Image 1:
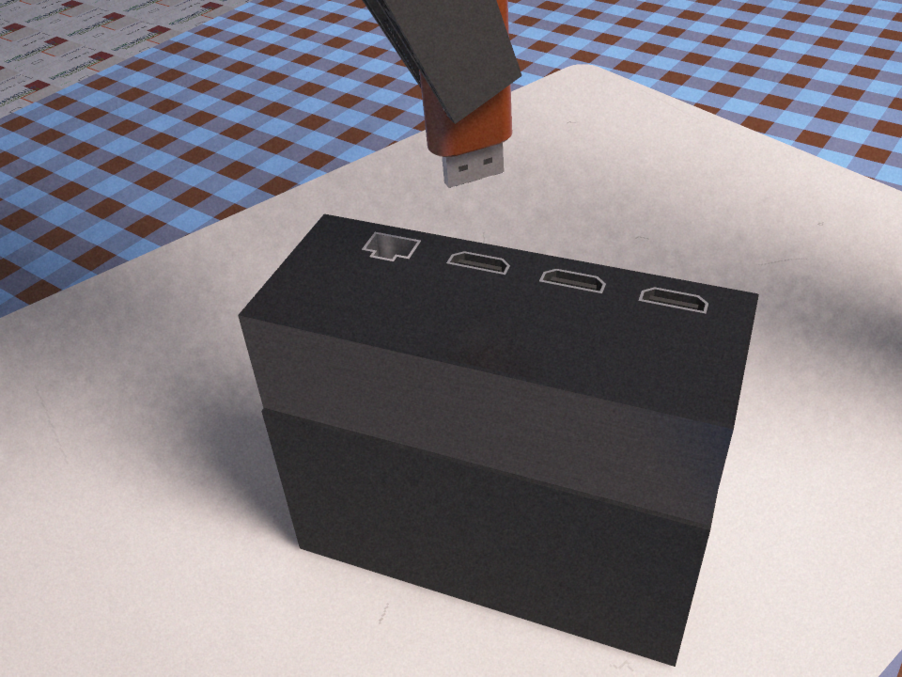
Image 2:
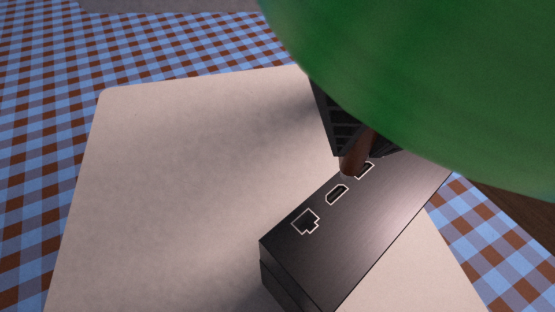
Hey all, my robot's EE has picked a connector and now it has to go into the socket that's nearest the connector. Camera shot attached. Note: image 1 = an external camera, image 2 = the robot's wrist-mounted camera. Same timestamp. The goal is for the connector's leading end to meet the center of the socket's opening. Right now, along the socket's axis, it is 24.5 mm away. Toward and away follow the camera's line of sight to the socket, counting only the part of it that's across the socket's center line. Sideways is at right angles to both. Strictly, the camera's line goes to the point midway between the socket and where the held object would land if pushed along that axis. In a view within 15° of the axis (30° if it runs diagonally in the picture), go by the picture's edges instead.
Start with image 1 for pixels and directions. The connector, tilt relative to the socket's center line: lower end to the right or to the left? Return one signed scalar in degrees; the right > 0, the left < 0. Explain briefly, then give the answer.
Lower end at (472, 176)
10 mm back along its center line: (470, 137)
If it were straight, that would be at (471, 138)
The difference has a component of 1.4 px to the left
At about 4.44 px/mm, that's 1.4 / 4.44 = 0.3 mm
Its upper end leans asin(0.3 / 10) = 2° that way, so its lower end points to the right
=> +2
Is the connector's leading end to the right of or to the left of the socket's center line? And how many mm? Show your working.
Lower end at (472, 176), socket at (479, 262)
Gap along the axis ≈ 24.5 mm
Pushed straight in, it lands at (475, 261)
Its miss has a component of 3.9 px to the left
Scale that way ≈ 3.97 px/mm
Offset = 3.9 / 3.97 = 1.0 mm
=> Left, 1.0 mm
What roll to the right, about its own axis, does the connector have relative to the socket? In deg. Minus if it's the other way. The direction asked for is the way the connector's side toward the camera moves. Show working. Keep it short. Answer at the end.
Across its lower end, its midline runs from (445, 184) to (499, 168)
Matched to the socket, that would run from (444, 173) to (501, 180)
So it's rolled about 44° to the right
=> +44
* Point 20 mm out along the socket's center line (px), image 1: (477, 193)
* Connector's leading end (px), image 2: (344, 169)
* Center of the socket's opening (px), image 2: (335, 193)
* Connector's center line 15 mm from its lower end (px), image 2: (351, 149)
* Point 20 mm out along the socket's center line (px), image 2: (344, 173)
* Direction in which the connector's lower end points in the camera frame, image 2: [0.02, 0.58, 0.81]
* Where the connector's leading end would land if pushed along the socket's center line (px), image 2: (334, 194)
